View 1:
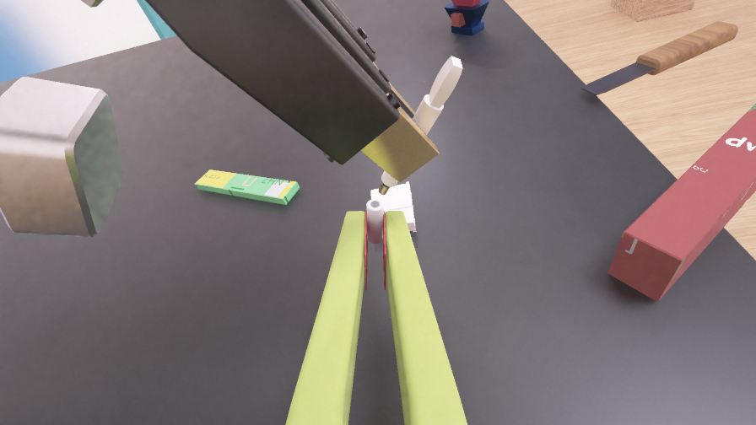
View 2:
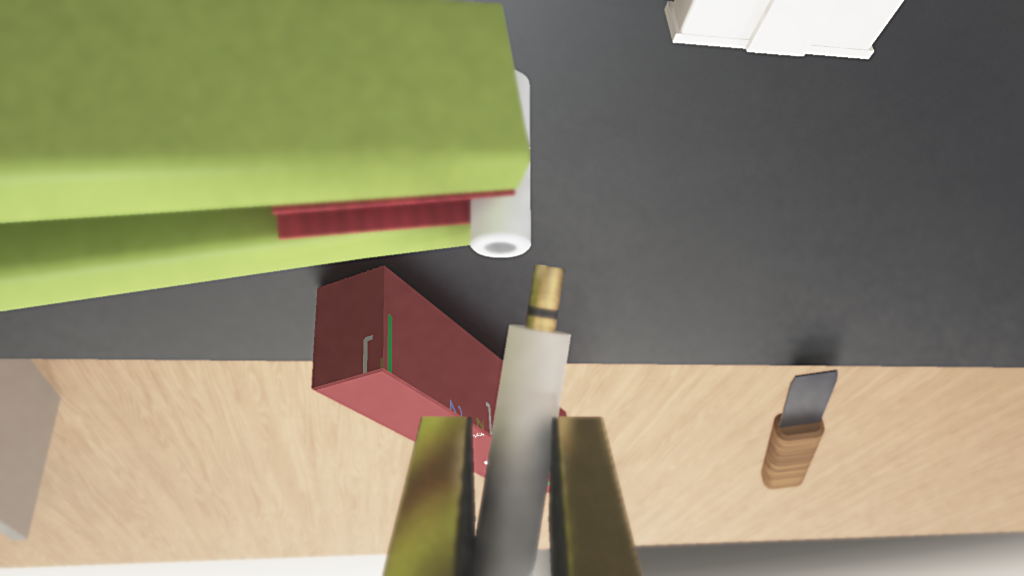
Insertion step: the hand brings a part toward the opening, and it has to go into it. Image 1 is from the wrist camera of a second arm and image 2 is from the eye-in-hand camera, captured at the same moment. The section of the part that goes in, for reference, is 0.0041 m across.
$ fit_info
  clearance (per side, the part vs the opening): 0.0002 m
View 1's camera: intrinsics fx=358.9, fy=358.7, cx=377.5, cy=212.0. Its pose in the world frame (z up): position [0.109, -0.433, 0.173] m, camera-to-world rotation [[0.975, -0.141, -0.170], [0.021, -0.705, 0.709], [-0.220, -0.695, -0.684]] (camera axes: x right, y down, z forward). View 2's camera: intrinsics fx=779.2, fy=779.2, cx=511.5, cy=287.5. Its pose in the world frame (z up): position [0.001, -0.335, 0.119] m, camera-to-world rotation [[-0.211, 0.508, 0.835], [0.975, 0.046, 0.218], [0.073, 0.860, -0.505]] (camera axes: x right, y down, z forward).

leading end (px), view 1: (382, 191)
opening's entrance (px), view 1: (375, 204)
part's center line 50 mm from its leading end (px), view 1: (431, 105)
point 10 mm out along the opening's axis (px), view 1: (374, 187)
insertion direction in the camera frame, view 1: [0.00, 0.69, 0.72]
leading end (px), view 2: (549, 266)
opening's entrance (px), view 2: (500, 247)
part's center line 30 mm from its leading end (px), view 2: (514, 489)
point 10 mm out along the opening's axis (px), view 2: (500, 323)
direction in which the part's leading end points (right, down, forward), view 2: [0.15, -0.99, -0.02]
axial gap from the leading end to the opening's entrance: 0.0008 m
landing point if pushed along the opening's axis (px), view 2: (549, 260)
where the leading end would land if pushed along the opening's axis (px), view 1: (382, 193)
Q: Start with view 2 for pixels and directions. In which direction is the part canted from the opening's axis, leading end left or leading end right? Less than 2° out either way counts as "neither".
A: right
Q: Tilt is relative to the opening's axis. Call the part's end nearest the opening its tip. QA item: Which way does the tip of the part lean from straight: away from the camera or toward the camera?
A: The tip leans 19° toward the camera.
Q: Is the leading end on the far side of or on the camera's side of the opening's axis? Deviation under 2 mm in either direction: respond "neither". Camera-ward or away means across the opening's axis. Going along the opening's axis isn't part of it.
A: far side
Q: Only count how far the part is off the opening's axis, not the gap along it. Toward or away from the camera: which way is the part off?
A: Away from the camera
